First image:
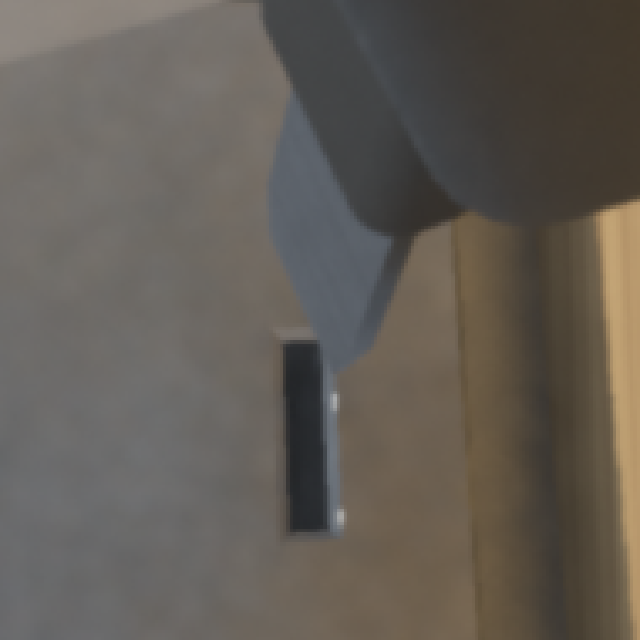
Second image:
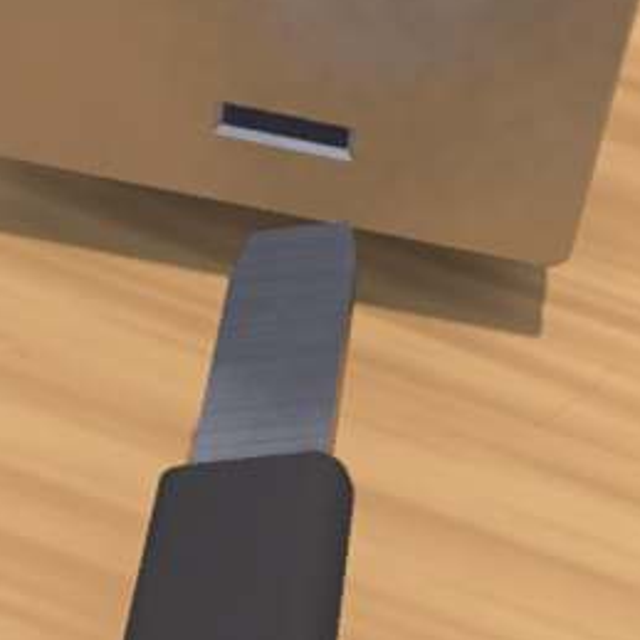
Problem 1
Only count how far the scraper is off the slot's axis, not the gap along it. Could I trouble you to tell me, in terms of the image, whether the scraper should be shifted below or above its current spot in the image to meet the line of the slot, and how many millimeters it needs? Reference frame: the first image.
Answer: Below, 5.1 mm

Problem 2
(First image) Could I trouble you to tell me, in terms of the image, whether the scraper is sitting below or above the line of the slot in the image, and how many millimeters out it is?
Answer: Above, 5.1 mm

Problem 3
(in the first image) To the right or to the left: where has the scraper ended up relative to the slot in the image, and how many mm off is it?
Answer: To the left, 2.3 mm

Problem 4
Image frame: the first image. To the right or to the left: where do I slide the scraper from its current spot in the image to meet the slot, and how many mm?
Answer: To the right, 2.3 mm

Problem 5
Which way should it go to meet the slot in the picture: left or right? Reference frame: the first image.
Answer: Right

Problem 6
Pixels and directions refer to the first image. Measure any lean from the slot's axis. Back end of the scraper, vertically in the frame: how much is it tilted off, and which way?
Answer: 4°, up

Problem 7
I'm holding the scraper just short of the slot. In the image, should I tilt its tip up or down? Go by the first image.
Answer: Up

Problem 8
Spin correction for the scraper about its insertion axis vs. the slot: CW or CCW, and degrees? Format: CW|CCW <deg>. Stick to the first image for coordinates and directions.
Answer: CW 21

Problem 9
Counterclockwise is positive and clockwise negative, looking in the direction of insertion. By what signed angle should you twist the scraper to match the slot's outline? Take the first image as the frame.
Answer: -21°

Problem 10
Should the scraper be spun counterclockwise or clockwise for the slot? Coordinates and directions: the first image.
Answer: Clockwise
